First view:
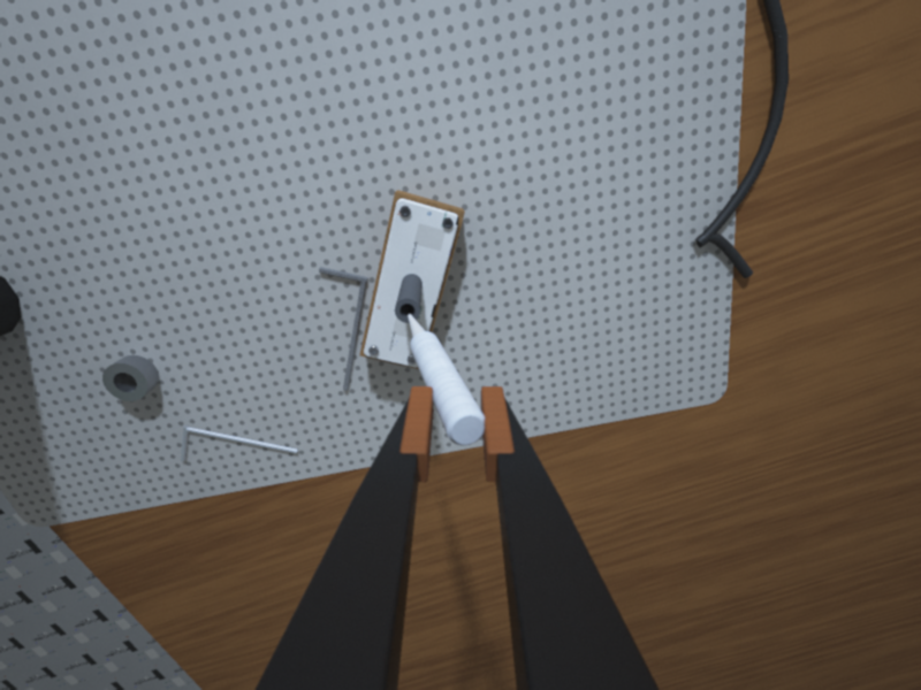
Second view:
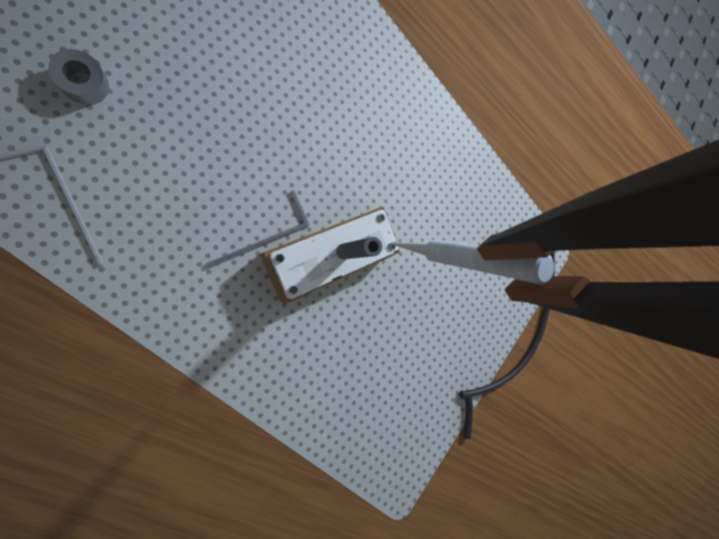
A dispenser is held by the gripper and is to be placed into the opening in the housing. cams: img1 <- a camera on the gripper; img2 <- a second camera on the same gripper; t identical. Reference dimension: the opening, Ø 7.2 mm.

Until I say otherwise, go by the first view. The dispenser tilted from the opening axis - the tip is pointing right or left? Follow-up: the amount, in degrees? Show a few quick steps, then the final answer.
Tip at (409, 315)
50 mm back along its center line: (433, 363)
If it were straight, that would be at (402, 363)
The difference has a component of 31.0 px right
At about 3.1 px/mm, that's 31.0 / 3.1 = 10.0 mm
Its back end leans asin(10.0 / 50) = 12° that way, so its tip points left
Final answer: left, 12 degrees

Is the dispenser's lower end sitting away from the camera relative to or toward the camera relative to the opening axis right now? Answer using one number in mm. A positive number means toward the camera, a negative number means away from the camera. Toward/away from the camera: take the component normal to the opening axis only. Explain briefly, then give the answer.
The first view: tip at (409, 315), opening at (407, 310)
The second view: tip at (392, 243), opening at (373, 246)
Let g be the gap along the axis, d the offset away from the first view's camera, and s the offset to the right in the first view
s ≈ 1.3 mm
In the first view it looks 1.9 mm out along the axis: 0.3 g + 0.95 d - 0.01 s = 1.9
In the second view it looks 10.8 mm out along the axis: 0.42 g - 0.86 d + 0.27 s = 10.8
Solving: g = 17.6 mm, d = -3.5 mm
Final answer: +3.5
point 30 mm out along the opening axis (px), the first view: (403, 333)
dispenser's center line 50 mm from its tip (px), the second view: (457, 254)
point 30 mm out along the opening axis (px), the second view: (397, 242)
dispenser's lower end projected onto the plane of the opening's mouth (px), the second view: (379, 245)
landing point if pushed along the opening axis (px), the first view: (411, 304)
